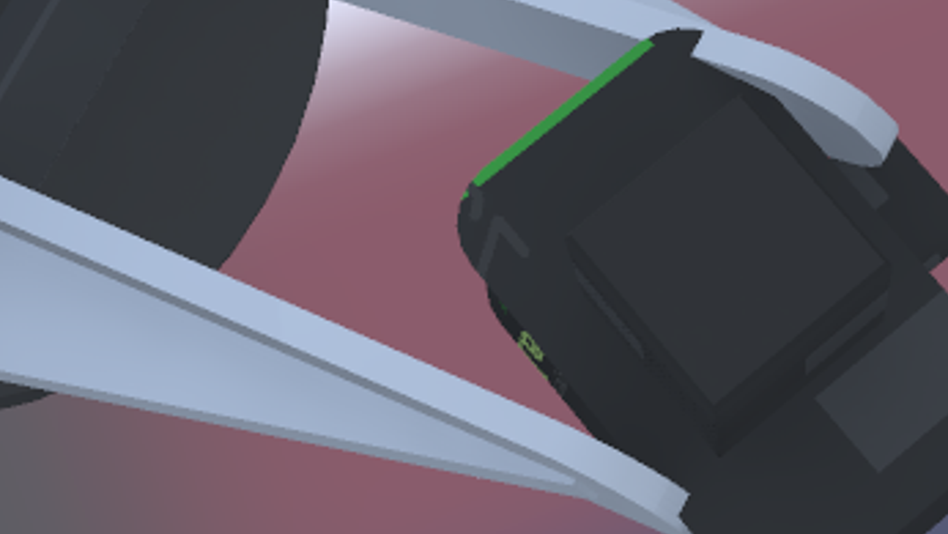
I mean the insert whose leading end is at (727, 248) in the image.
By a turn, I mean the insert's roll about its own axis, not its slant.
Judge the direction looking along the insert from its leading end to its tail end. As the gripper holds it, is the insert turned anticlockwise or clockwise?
clockwise
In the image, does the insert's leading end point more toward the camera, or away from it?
toward
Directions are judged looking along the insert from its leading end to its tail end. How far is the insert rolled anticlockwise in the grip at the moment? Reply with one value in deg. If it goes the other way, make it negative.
-23
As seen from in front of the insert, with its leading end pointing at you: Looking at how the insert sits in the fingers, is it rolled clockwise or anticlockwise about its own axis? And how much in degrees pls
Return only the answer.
clockwise, 23°
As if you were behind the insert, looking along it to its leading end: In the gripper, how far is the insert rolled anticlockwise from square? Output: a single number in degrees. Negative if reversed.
23
